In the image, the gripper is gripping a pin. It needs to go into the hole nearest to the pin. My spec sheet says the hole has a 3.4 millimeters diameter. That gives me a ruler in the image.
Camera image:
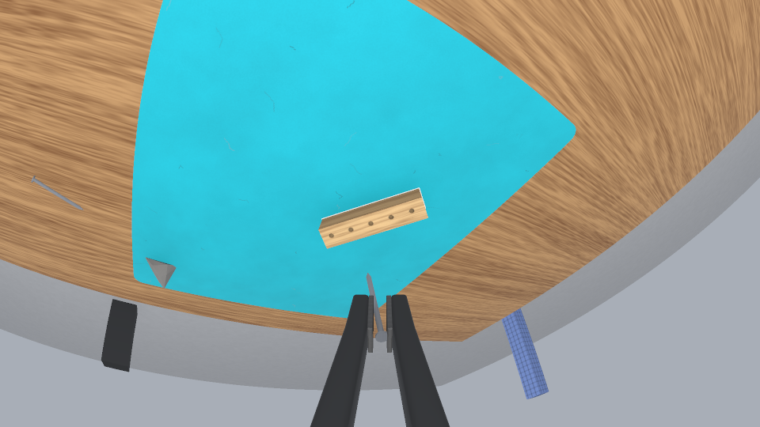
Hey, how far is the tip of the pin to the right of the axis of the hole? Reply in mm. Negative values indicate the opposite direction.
-0.1
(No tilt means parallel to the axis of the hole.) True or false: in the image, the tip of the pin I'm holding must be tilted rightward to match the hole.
True
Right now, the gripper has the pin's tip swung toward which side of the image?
Left
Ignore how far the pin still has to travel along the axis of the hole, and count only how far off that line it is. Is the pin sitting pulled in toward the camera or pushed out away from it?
Pushed out away from the camera, 2.3 mm.
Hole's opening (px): [370, 223]
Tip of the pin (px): [367, 273]
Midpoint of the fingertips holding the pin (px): [380, 306]
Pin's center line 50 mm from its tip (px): [381, 333]
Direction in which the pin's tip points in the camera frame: [-0.15, -0.38, 0.91]
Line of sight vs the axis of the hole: 24 degrees
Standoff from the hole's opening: 61.8 mm
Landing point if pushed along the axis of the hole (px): [370, 226]
